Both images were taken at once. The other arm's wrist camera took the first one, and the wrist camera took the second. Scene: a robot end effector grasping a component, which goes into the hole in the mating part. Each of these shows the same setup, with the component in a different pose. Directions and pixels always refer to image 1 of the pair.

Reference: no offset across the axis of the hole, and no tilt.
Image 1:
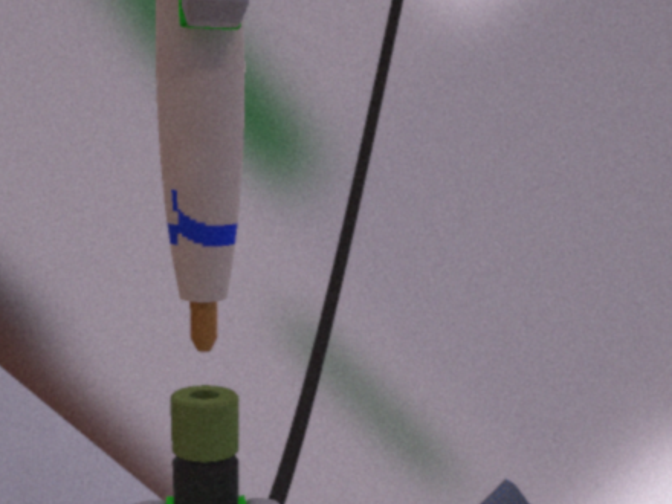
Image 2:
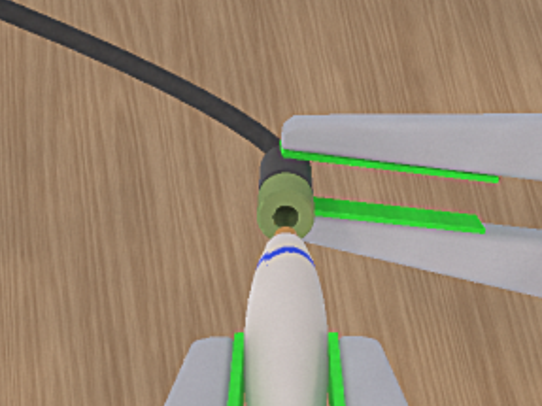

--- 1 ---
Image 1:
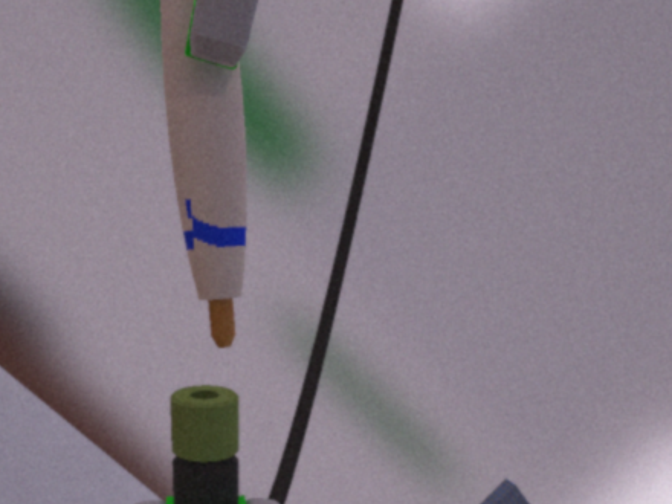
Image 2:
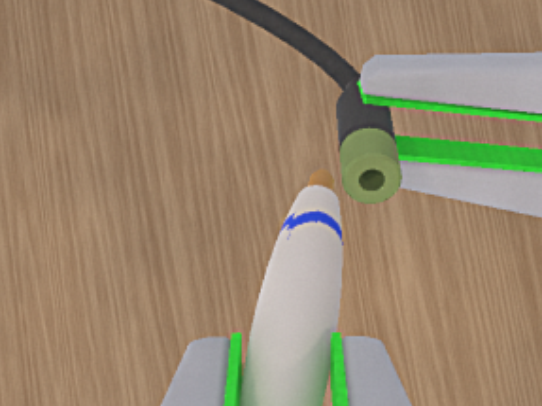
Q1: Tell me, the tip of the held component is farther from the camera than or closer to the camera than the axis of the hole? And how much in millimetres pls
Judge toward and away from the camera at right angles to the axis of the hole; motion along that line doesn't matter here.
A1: 8.3 mm farther
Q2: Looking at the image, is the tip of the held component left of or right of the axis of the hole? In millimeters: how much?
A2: 2.8 mm right

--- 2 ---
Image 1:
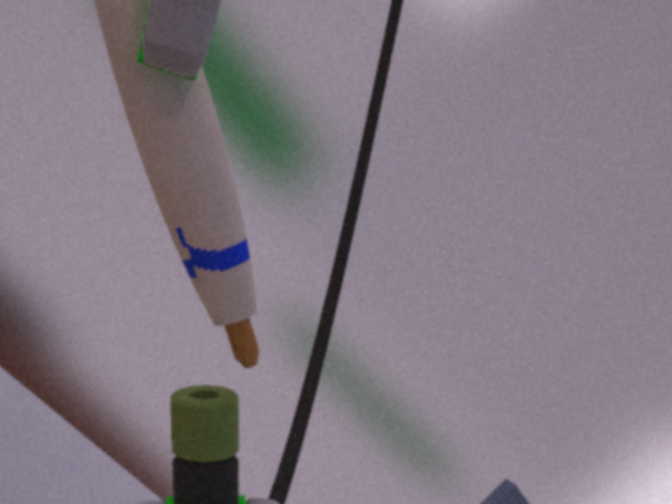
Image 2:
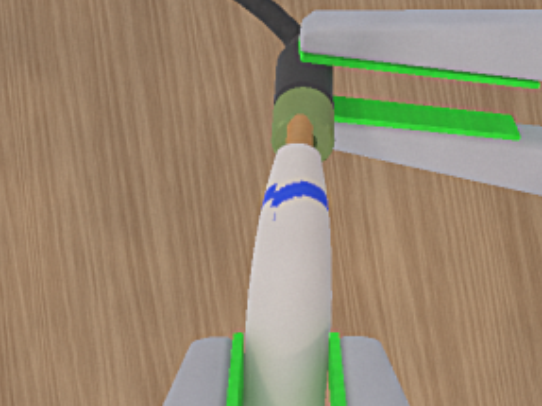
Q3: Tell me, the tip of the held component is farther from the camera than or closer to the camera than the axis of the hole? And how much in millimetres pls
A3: 1.4 mm farther
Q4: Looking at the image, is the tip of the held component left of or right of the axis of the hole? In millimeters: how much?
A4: 6.1 mm right

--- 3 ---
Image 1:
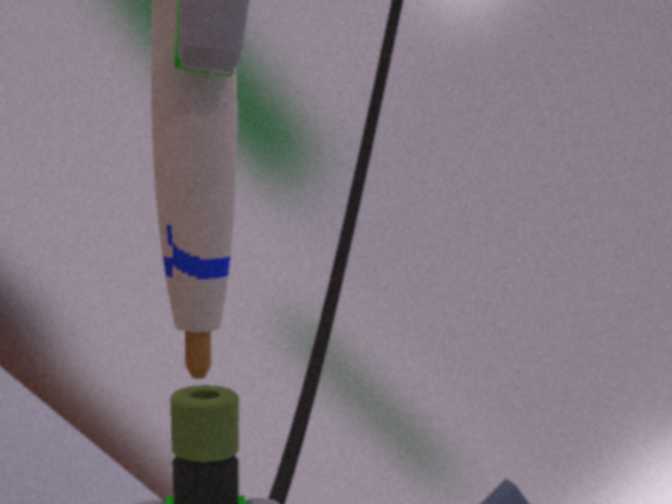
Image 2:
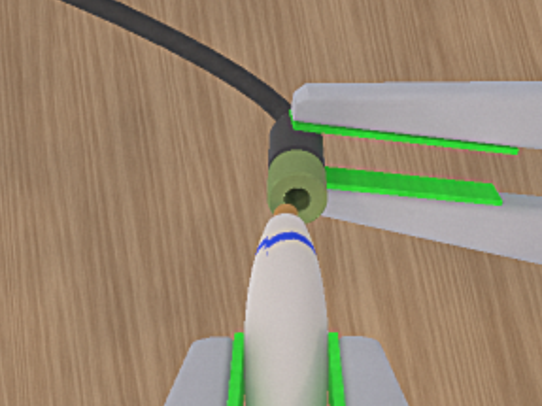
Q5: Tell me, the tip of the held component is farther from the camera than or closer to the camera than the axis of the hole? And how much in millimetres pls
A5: 1.7 mm farther
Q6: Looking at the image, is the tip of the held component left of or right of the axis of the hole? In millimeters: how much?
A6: 0.8 mm left

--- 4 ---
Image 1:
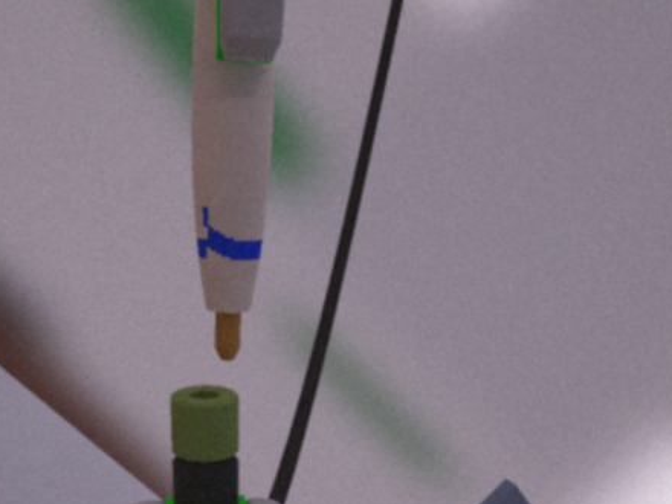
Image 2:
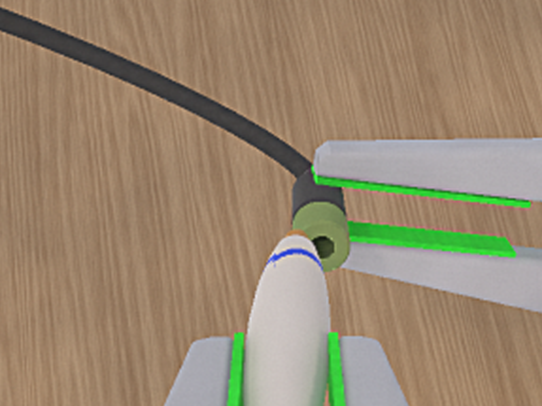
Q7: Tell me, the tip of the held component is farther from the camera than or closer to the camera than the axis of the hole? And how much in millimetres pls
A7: 4.5 mm farther
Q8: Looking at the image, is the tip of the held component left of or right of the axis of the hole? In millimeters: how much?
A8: 3.1 mm right

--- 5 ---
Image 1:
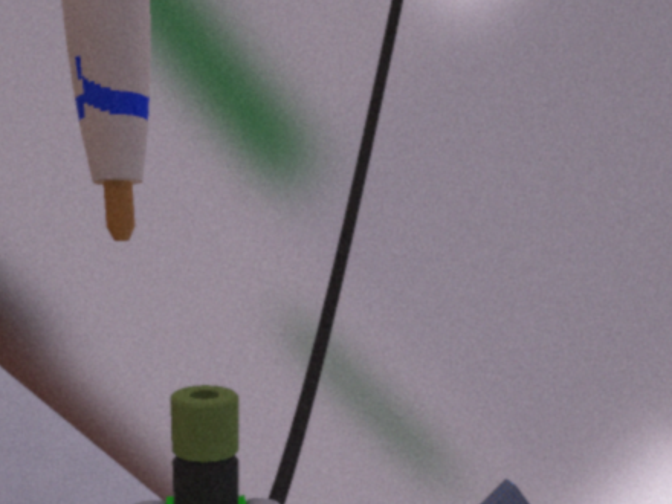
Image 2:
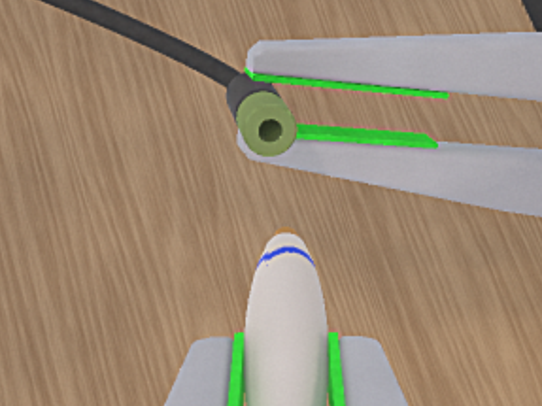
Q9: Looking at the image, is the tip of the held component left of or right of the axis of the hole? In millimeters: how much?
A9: 9.9 mm left
